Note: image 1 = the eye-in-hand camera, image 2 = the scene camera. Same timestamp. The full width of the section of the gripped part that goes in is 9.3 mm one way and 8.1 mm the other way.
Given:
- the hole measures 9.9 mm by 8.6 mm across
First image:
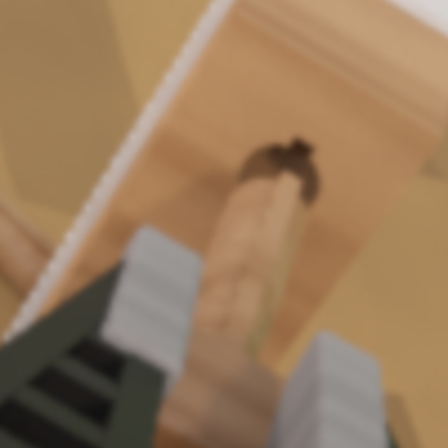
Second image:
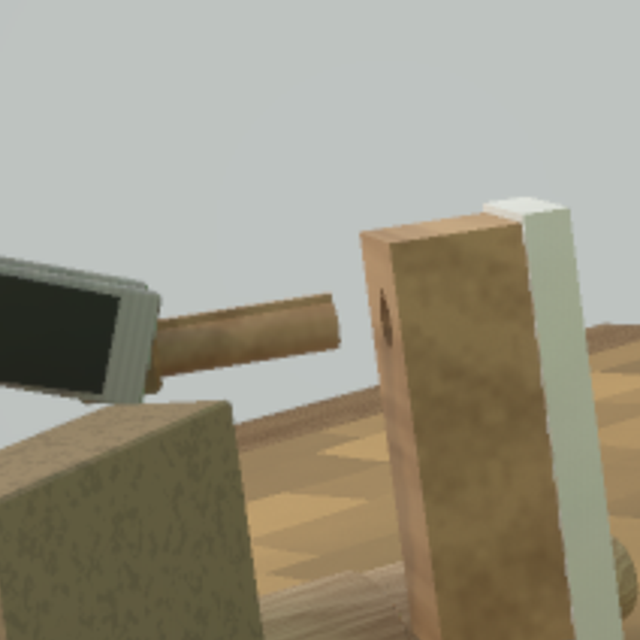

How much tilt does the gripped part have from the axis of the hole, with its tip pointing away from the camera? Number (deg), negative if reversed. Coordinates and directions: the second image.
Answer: 0
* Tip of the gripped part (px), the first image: (267, 214)
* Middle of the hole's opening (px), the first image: (279, 180)
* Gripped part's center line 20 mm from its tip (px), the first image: (226, 321)
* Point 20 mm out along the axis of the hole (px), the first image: (241, 281)
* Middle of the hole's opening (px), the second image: (386, 322)
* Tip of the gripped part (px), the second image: (334, 324)
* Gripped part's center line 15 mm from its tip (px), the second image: (245, 339)
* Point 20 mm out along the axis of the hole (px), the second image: (267, 341)
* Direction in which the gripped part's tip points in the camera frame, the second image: [0.97, -0.15, 0.19]
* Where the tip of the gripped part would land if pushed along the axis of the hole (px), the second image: (385, 316)
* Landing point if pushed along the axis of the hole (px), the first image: (282, 173)

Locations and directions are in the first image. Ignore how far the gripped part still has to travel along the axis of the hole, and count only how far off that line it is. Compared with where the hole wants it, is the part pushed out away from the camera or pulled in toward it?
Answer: Pulled in

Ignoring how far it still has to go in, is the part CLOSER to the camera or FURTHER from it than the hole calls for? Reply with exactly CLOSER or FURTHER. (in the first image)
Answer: CLOSER
